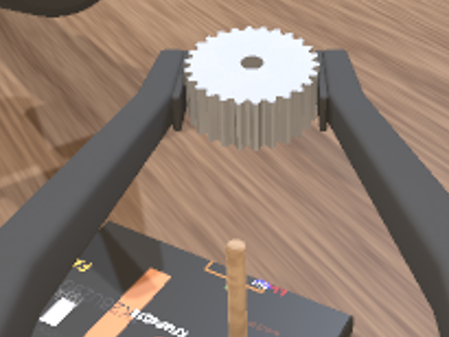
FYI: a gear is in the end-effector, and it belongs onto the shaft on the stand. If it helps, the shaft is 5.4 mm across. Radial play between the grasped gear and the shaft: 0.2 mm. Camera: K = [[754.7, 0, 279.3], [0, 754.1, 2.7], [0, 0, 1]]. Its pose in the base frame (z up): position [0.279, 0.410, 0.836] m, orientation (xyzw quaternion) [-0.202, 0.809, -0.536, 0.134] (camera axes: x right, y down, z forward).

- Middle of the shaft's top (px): [235, 244]
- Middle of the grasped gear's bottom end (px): [252, 106]
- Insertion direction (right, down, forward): [0.00, 0.92, 0.39]
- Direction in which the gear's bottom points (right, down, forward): [-0.01, 0.86, 0.51]
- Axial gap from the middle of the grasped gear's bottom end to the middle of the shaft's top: 39.7 mm
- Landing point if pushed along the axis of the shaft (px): [254, 230]
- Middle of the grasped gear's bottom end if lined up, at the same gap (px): [231, 118]
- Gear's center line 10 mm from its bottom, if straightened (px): [252, 72]
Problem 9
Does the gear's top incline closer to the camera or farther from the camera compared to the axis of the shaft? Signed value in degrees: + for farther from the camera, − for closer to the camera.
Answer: -7
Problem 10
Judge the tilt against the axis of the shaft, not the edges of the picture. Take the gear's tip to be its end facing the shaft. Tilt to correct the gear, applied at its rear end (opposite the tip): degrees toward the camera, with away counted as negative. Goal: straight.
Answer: -7°
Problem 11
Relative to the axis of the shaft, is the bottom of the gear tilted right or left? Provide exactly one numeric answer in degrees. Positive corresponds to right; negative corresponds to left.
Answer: 0
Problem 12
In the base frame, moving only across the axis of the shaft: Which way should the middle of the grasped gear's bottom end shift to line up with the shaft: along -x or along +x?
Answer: +x
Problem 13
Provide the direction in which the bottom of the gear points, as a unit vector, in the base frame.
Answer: [0.07, -0.11, -0.99]
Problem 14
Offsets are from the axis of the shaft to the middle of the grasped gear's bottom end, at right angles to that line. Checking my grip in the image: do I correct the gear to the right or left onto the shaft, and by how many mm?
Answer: Left, 5.4 mm
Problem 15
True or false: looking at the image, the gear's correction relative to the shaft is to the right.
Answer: False
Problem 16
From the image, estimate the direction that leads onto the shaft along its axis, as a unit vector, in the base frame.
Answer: [0.00, 0.00, -1.00]
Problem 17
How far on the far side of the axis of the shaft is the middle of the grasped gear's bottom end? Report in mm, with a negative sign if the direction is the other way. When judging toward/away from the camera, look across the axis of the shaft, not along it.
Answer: 5.5
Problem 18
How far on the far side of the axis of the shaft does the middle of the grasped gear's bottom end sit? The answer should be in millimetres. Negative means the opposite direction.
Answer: 5.5
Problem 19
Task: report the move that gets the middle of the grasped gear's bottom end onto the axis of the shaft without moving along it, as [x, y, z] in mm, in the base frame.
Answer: [1.7, 7.5, 0.0]
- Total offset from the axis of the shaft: 7.7 mm
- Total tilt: 7°
